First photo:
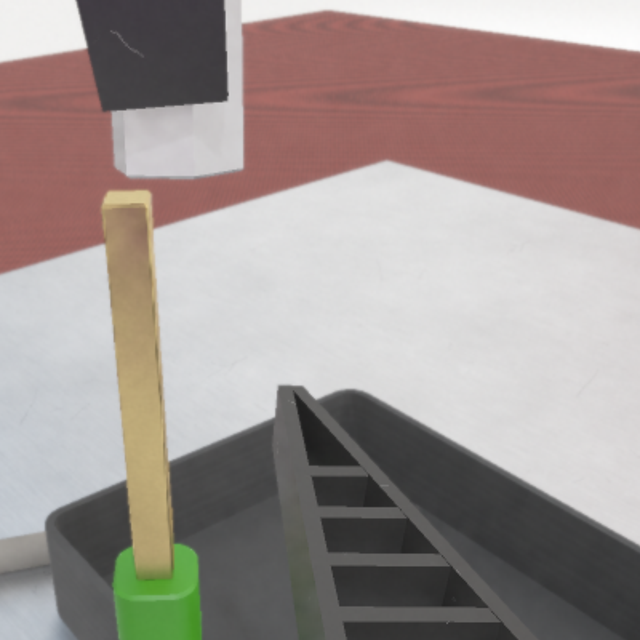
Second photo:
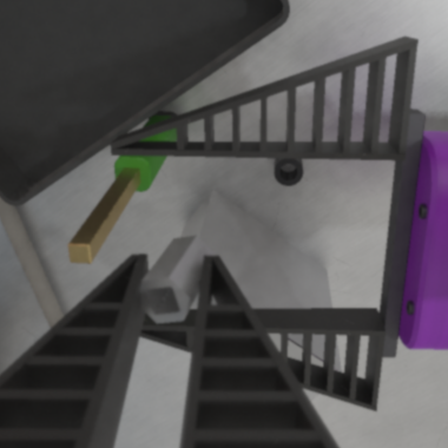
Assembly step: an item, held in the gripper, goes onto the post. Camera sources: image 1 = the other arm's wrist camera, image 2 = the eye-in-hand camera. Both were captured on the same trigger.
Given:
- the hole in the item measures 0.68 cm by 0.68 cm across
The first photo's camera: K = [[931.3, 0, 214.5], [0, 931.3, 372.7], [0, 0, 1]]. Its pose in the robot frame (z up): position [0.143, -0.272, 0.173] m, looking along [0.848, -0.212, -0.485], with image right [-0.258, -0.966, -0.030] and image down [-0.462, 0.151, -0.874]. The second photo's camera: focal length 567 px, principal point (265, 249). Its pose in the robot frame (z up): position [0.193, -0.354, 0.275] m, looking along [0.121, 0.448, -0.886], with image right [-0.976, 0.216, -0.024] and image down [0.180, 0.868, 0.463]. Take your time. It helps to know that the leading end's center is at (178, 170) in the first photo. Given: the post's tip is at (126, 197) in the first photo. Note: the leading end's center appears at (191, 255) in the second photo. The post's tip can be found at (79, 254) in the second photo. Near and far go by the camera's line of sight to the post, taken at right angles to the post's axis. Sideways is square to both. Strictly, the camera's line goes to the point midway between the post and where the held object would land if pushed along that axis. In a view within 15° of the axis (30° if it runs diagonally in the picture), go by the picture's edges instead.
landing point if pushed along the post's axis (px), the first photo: (184, 300)
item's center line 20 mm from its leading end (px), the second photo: (166, 295)
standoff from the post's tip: 14 mm
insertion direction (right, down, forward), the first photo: [0.03, 0.87, 0.49]
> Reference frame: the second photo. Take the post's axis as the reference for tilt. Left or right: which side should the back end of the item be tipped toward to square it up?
Right
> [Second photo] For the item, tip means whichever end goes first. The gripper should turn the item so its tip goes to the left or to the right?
So the tip goes to the left.
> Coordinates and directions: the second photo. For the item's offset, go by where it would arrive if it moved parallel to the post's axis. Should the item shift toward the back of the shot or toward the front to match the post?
Toward the back
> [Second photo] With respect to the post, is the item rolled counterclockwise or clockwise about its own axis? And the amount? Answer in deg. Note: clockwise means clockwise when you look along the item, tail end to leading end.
counterclockwise, 16°
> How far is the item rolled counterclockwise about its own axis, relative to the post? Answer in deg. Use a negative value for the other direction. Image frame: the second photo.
16
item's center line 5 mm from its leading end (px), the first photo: (176, 117)
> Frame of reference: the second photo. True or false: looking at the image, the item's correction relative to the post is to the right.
False
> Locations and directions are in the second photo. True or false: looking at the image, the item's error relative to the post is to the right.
True
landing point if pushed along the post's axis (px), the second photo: (198, 232)
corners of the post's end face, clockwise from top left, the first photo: (108, 191), (147, 190), (144, 203), (104, 204)
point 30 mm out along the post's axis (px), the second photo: (40, 313)
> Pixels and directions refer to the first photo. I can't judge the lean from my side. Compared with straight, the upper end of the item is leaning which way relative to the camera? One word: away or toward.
away
